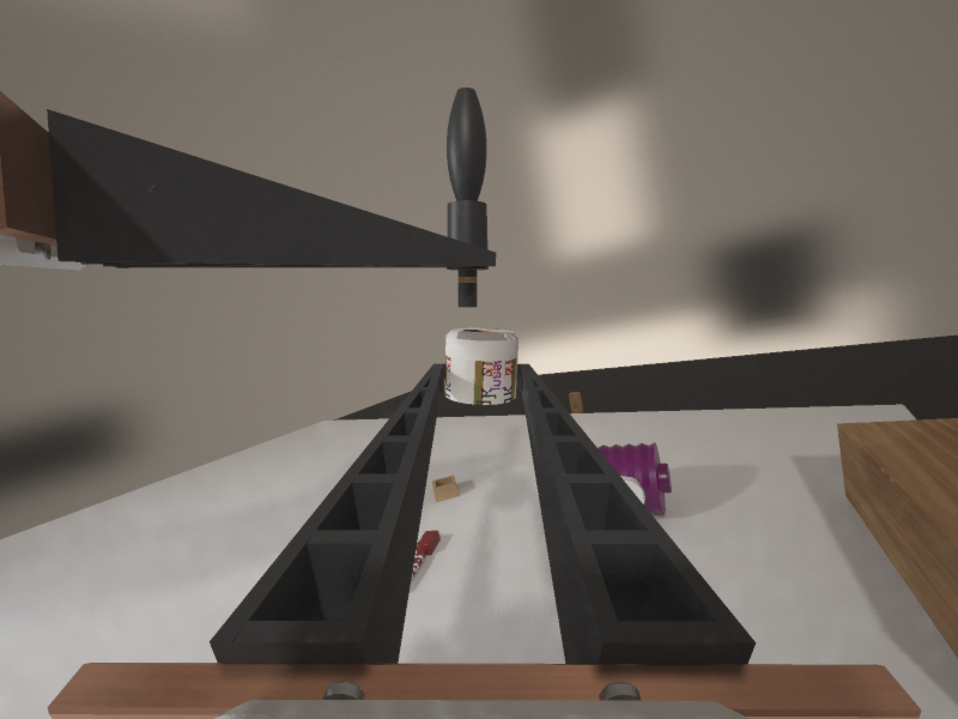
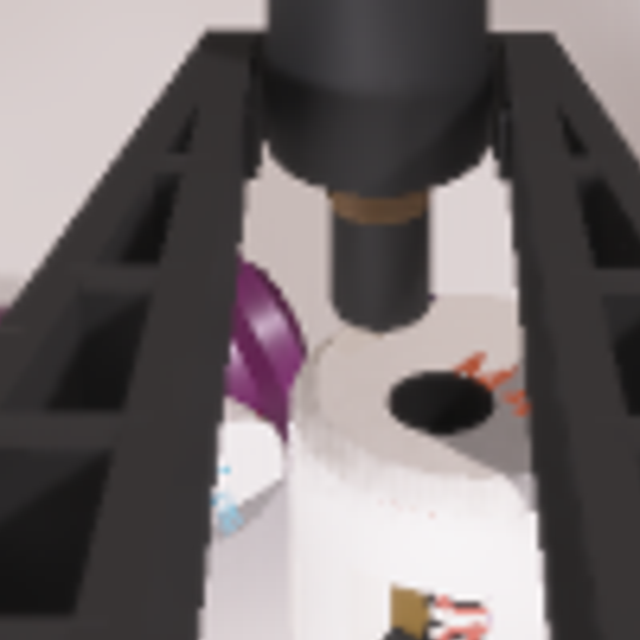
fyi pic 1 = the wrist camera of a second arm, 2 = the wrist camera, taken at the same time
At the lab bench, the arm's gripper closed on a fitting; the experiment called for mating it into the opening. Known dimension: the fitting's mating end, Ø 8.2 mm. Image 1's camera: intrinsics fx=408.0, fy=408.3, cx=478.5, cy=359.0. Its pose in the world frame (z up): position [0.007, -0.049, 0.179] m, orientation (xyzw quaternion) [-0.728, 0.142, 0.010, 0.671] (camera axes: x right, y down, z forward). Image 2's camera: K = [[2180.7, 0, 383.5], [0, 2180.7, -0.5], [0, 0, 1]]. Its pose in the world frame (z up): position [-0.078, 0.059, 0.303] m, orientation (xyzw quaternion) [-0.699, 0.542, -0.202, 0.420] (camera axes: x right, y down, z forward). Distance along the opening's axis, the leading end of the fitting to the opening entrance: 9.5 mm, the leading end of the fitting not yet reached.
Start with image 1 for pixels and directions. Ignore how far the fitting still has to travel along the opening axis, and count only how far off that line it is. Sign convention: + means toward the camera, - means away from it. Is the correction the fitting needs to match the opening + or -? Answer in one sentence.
The correction is +.
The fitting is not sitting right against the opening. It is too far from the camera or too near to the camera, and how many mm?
Too far from the camera, by 4.3 mm.
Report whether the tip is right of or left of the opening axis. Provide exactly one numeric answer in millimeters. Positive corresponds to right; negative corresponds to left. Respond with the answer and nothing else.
-2.5
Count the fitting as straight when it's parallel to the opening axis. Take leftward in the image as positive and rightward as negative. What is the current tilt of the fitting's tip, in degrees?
-2°
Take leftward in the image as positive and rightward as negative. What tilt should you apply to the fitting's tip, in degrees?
2°
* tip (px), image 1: (467,307)
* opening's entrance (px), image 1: (472,330)
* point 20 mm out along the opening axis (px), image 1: (474,282)
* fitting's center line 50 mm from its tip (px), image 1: (466,182)
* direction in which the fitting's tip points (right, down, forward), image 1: [0.00, 0.99, 0.17]
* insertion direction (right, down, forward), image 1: [-0.03, 0.98, 0.17]
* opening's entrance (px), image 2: (440,402)
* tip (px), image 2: (381,303)
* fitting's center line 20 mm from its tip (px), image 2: (378,87)
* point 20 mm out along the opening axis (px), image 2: (446,192)
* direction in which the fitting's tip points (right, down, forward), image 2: [0.01, 0.89, 0.45]
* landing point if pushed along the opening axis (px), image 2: (380,400)
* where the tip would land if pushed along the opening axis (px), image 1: (467,329)
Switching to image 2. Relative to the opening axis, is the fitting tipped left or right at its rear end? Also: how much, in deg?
left, 1°
